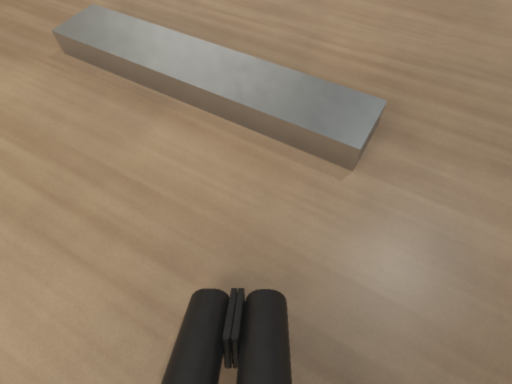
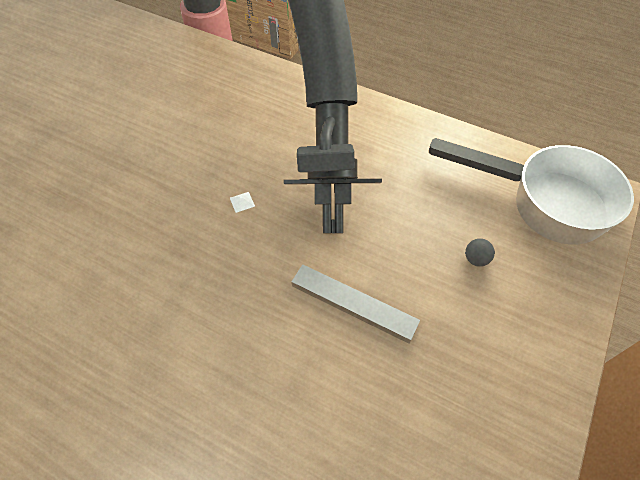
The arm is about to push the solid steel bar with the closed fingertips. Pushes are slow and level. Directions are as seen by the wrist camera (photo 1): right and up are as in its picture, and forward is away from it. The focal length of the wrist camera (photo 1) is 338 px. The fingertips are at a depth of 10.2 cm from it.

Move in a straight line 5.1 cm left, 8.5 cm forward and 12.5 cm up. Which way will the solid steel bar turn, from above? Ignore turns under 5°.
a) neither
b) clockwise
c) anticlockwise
b

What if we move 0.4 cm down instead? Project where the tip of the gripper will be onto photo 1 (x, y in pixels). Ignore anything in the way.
[238, 315]

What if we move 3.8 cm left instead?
[110, 301]
